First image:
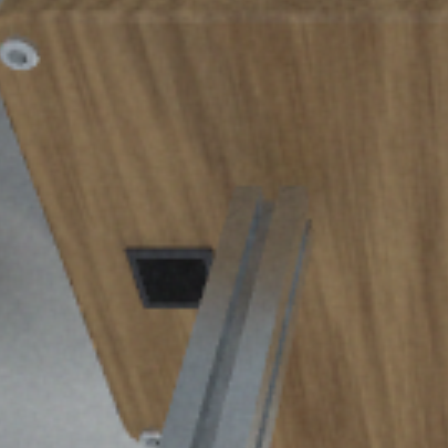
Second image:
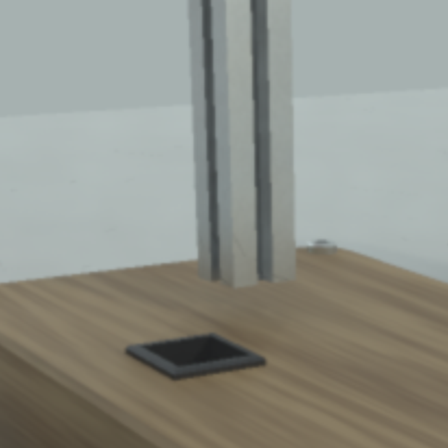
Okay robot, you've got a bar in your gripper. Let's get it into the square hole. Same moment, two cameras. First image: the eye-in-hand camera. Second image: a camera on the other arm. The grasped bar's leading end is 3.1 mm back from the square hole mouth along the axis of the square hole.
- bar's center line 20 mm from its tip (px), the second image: (242, 132)
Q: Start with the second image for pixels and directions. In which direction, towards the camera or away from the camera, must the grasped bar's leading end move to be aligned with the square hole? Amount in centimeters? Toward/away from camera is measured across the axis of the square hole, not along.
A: 2.50 cm towards
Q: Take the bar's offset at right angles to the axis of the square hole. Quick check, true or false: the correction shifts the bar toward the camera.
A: True
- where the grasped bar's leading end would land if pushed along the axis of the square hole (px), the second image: (246, 300)
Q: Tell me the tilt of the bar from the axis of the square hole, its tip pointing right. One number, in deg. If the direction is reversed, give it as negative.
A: 2
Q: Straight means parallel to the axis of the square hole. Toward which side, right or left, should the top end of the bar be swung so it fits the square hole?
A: right
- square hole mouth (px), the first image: (175, 281)
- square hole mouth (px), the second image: (195, 350)
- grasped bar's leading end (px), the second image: (246, 279)
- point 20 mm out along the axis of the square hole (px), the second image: (194, 189)
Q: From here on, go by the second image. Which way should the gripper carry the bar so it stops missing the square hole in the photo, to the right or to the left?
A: It should carry it to the left.
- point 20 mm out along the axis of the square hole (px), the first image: (145, 386)
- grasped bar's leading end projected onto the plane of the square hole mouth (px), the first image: (278, 197)
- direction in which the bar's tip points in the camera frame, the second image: [0.03, 0.95, 0.32]
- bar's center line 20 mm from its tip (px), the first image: (250, 312)
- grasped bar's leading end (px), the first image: (275, 213)
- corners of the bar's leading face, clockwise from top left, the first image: (235, 186), (306, 185), (314, 239), (245, 239)
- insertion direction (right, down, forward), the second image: [-0.01, 0.92, 0.39]
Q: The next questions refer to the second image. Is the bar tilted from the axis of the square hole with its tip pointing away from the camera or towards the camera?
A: towards
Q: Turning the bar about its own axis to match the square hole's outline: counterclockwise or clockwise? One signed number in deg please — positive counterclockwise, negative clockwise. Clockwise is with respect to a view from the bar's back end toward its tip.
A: 0
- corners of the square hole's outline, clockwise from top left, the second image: (139, 346), (210, 335), (251, 355), (178, 367)
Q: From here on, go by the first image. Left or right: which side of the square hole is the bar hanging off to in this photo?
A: right
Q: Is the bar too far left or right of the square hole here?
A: right
